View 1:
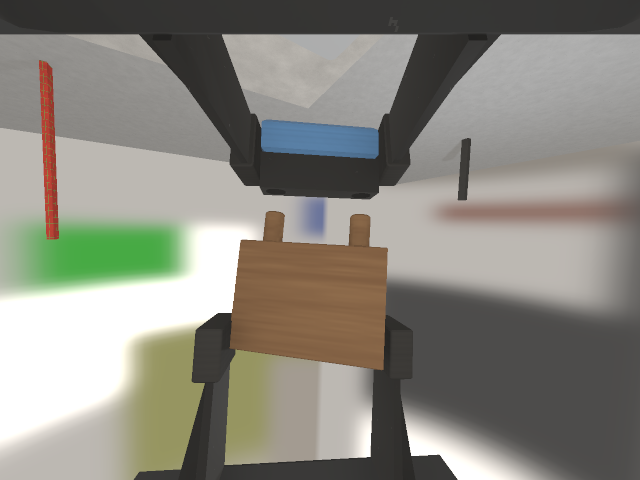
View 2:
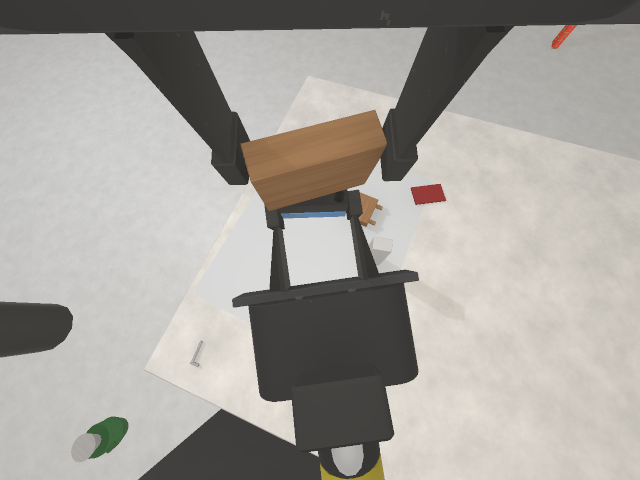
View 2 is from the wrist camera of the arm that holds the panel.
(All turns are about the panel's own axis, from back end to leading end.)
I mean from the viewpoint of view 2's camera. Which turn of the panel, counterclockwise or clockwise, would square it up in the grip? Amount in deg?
clockwise, 16 deg
